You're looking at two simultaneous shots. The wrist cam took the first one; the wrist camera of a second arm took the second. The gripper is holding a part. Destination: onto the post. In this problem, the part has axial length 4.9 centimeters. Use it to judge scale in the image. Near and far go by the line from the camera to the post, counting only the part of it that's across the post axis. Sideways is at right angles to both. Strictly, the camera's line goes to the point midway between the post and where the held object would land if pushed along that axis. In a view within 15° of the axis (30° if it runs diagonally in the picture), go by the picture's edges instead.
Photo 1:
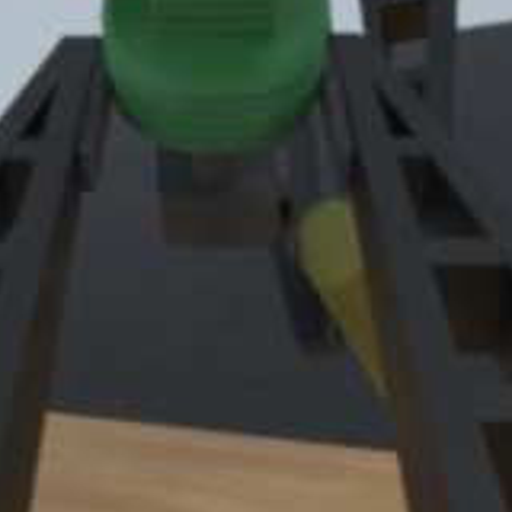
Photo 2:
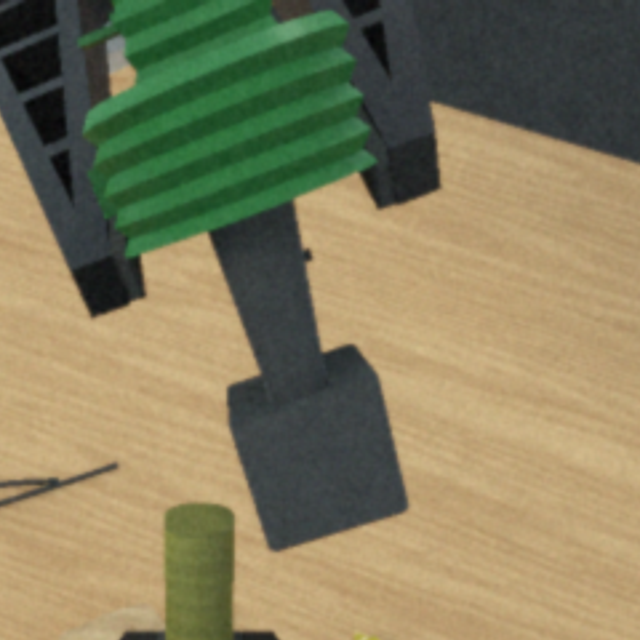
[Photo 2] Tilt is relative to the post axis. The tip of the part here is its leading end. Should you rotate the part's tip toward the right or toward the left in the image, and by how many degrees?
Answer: Toward the left, 19°
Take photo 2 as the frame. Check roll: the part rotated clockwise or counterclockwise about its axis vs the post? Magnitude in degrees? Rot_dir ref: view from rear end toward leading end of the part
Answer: Clockwise, 1°
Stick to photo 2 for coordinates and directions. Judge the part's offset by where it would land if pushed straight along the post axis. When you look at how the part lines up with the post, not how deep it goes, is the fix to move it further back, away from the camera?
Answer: Yes
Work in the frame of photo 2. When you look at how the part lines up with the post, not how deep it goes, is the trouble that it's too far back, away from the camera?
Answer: No
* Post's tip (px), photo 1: (331, 241)
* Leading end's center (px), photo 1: (216, 188)
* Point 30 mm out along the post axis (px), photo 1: (261, 112)
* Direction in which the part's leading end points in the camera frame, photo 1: [0.01, 0.60, 0.80]
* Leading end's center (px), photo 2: (329, 502)
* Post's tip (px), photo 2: (199, 519)
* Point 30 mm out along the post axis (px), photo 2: (199, 229)
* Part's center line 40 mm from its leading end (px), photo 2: (206, 65)
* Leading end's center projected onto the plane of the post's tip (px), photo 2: (326, 546)
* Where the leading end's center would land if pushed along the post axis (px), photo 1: (227, 205)
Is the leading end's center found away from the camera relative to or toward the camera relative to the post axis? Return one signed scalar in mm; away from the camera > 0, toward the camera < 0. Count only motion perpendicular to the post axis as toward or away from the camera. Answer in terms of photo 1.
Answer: +12.8
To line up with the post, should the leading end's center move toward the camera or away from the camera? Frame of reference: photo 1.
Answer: Toward
